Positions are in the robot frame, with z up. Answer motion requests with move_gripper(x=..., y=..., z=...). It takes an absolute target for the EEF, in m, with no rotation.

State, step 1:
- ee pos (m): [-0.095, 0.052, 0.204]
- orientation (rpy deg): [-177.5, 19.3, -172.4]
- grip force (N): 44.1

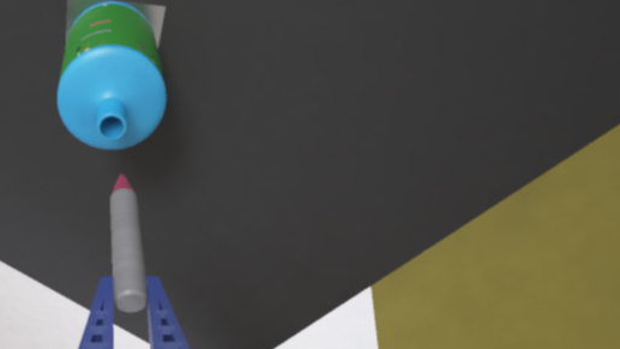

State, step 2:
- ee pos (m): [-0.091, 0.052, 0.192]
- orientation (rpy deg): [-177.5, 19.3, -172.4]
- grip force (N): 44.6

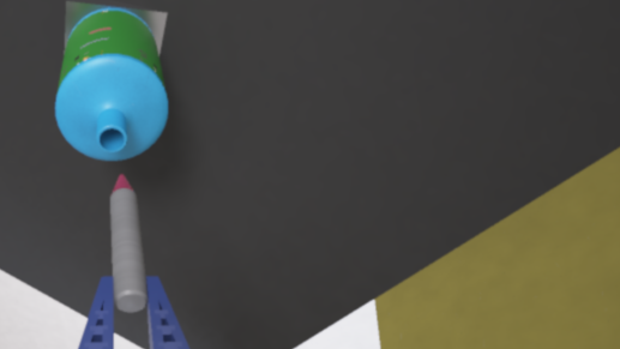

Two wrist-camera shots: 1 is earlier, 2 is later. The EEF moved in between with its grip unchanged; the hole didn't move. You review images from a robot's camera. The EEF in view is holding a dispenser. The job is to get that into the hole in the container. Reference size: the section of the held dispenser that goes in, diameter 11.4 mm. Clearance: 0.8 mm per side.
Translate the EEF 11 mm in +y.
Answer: move_gripper(x=-0.091, y=0.063, z=0.192)
